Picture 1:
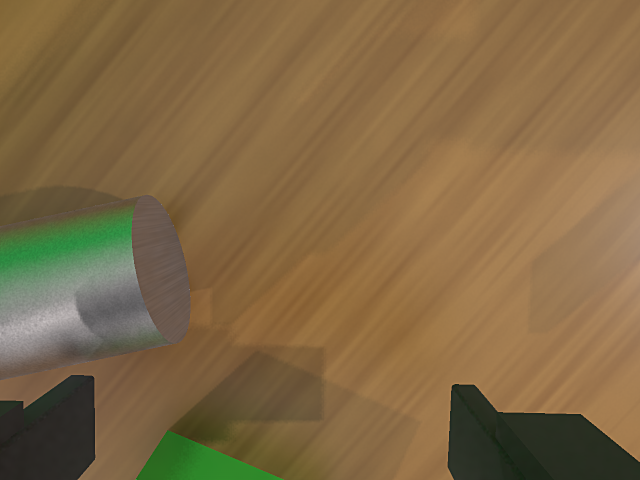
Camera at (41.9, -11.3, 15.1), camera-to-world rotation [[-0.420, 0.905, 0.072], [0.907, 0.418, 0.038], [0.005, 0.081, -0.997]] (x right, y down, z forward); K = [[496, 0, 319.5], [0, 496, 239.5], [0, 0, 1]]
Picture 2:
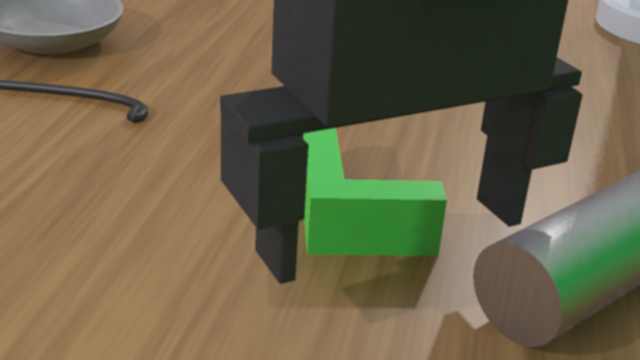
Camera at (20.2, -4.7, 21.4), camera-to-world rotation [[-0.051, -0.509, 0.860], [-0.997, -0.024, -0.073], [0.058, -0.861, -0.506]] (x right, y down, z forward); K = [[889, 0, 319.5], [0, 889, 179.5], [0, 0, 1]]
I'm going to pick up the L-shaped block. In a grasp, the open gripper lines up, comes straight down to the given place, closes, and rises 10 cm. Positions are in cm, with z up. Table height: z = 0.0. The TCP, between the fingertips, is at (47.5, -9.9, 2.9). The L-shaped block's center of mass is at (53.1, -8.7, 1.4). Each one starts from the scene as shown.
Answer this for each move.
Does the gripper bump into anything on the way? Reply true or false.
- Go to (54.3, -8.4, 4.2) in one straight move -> false
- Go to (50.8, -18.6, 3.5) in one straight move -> true
